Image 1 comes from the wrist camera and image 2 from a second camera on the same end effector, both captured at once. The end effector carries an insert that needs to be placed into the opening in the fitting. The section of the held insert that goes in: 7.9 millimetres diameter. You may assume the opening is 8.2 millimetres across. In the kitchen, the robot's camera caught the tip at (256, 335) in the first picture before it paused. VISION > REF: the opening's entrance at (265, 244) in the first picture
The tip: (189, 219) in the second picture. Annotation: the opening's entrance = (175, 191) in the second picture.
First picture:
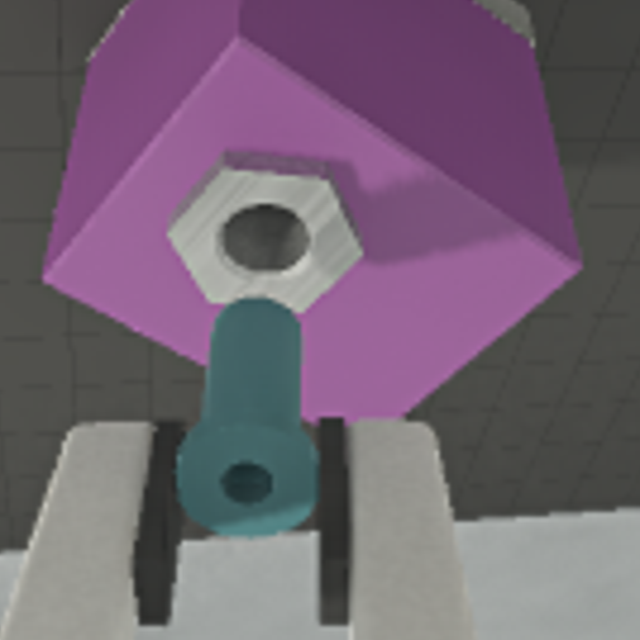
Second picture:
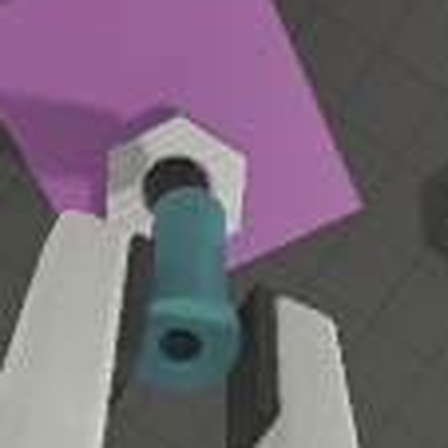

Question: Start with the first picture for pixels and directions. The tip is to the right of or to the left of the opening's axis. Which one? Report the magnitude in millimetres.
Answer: 0 mm
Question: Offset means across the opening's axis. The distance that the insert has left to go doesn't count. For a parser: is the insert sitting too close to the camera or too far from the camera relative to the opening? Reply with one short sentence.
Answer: It is too far from the camera.
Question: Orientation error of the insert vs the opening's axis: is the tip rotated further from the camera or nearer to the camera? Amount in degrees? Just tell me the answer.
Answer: Further, 12 degrees
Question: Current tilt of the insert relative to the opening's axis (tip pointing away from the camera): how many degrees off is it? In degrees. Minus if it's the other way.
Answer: +12
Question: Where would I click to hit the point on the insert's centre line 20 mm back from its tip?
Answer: (247, 472)
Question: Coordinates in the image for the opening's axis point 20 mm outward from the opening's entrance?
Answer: (259, 397)
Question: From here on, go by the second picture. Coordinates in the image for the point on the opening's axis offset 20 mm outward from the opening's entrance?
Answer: (184, 261)
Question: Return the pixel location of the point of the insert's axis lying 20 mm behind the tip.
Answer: (181, 335)
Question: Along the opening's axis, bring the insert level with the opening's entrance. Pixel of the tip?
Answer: (184, 184)
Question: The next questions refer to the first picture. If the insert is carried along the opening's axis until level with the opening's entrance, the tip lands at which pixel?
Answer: (260, 255)
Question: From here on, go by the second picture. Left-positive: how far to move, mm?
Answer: 1 mm
